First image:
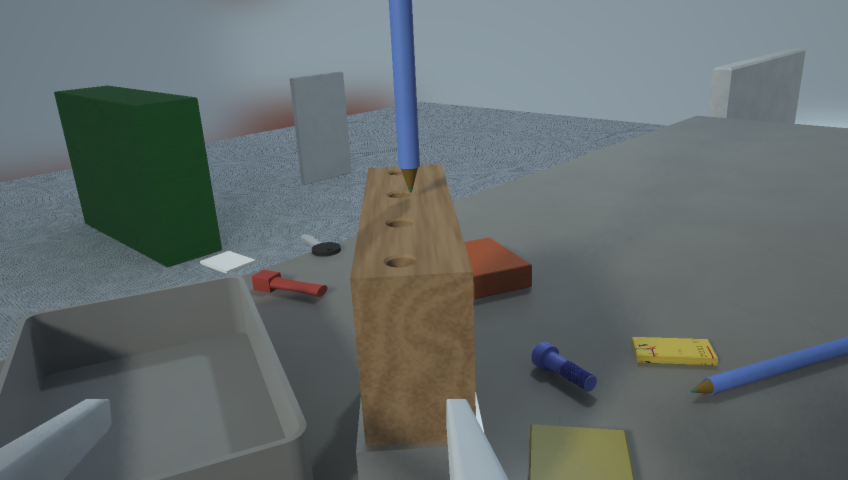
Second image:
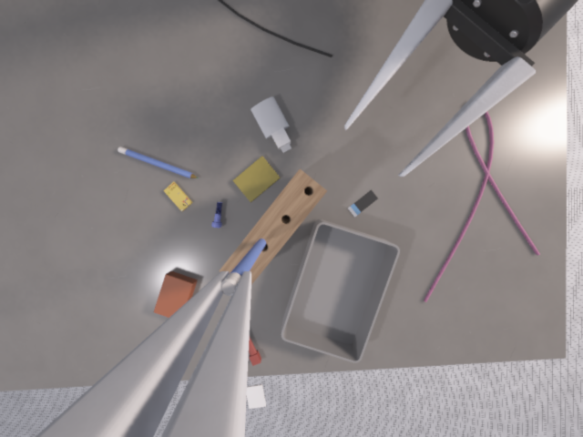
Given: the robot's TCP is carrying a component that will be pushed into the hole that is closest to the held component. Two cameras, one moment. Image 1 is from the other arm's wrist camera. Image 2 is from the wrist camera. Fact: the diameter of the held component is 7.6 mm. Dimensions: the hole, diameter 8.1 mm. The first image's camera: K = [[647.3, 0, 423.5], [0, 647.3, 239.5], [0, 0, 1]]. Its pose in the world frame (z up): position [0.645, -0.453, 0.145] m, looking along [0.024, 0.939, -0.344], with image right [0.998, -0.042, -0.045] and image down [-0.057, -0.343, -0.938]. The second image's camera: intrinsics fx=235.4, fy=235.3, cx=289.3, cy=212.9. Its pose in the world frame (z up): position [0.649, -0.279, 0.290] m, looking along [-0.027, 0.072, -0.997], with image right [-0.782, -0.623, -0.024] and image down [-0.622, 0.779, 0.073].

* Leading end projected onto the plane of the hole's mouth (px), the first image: [410, 197]
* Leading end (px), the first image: [410, 192]

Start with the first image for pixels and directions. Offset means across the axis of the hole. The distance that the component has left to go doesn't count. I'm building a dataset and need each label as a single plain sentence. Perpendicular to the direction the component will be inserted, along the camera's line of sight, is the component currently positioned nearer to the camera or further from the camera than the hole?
It is positioned nearer to the camera.

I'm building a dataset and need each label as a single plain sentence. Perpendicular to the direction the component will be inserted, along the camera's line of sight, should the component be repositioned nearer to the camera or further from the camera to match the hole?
It should be repositioned further from the camera.
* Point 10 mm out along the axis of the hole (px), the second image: [261, 249]
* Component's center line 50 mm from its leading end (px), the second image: [253, 254]
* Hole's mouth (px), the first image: [399, 194]
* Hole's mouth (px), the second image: [263, 247]
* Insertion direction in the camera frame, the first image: [0.04, 0.94, 0.34]
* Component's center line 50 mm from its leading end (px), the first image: [402, 46]
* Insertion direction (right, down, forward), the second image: [0.02, -0.07, 1.00]

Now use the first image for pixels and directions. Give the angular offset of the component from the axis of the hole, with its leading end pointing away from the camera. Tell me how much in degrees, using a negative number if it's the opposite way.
0
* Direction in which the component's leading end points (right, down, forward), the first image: [0.04, 0.94, 0.34]
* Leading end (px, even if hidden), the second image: [263, 240]
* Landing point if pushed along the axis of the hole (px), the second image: [263, 240]

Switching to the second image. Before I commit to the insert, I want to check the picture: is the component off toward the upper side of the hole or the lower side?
It's off toward the upper side in the picture.

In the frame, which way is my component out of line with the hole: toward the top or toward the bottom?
top
